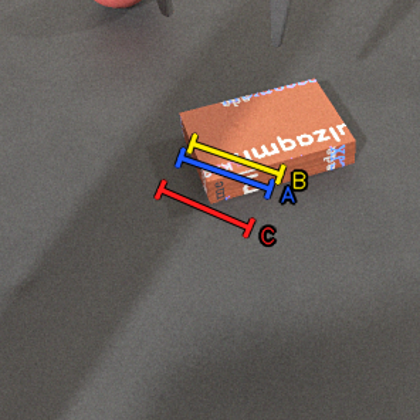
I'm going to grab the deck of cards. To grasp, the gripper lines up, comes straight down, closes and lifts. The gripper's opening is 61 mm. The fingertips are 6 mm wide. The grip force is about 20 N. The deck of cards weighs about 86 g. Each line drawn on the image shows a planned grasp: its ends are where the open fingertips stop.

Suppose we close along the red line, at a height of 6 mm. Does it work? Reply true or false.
false
